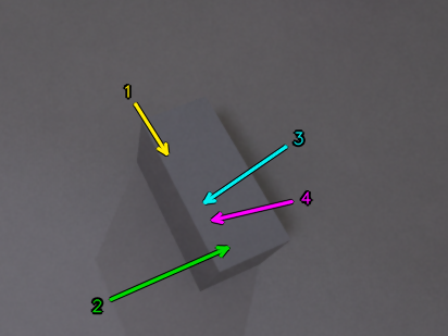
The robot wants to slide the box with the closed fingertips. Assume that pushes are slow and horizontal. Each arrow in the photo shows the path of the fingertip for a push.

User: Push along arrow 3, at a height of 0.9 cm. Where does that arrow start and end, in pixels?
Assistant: From (285, 146) to (205, 202)

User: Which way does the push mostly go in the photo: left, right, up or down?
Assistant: left

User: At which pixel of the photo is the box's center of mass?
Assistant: (202, 195)

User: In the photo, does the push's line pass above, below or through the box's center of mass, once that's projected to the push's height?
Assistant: Through it

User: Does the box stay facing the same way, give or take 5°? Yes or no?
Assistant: Yes
